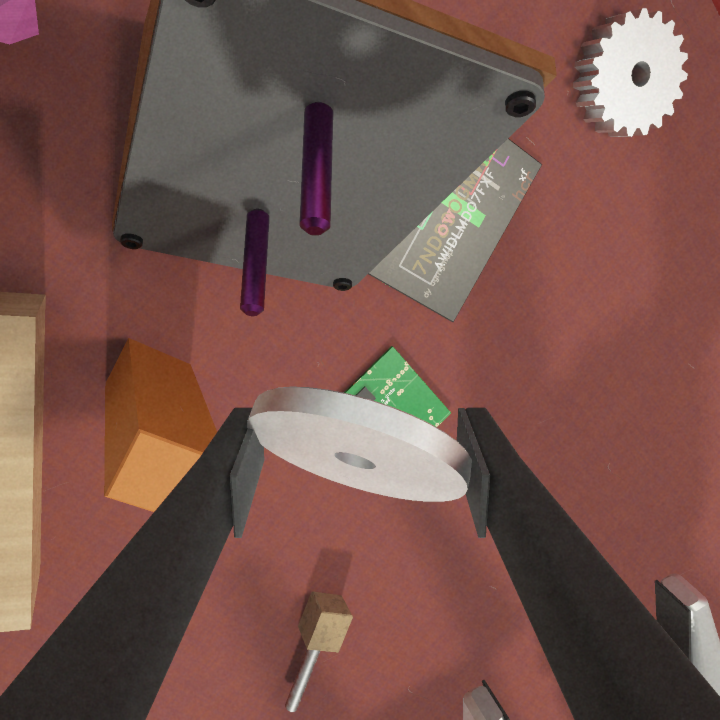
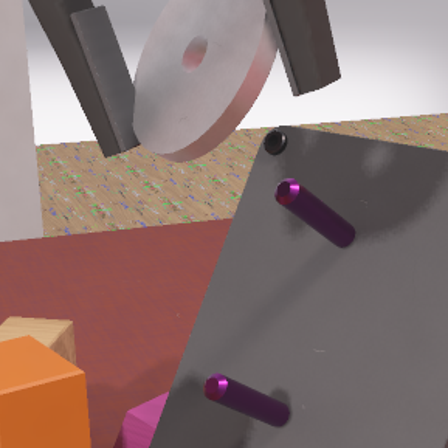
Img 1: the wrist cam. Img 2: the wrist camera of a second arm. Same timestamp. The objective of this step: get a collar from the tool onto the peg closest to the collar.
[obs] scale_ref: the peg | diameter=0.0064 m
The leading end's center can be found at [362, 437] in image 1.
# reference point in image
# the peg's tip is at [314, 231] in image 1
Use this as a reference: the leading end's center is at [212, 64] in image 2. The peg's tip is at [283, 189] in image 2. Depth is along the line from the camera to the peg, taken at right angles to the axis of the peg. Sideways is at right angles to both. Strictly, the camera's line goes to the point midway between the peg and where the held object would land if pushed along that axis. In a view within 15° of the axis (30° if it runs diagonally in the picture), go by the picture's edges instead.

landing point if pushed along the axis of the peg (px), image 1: [363, 219]

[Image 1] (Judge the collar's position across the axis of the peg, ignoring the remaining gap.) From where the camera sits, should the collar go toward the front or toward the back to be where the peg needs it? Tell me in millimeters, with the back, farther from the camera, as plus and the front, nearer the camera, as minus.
+5 mm

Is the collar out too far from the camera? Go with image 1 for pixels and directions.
No
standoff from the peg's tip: 4.4 cm
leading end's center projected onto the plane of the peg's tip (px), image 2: [322, 159]

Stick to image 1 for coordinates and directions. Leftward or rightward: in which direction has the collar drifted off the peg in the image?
Rightward

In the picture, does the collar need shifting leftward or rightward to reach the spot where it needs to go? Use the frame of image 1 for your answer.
It needs shifting leftward.

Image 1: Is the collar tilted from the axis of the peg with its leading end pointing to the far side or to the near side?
far side

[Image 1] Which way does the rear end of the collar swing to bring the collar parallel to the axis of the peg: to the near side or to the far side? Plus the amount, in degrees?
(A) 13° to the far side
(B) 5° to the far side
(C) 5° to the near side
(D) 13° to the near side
B
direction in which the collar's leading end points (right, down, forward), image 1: [0.28, -0.87, 0.40]

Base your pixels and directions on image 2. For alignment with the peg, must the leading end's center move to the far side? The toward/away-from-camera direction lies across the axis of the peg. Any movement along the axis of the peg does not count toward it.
yes
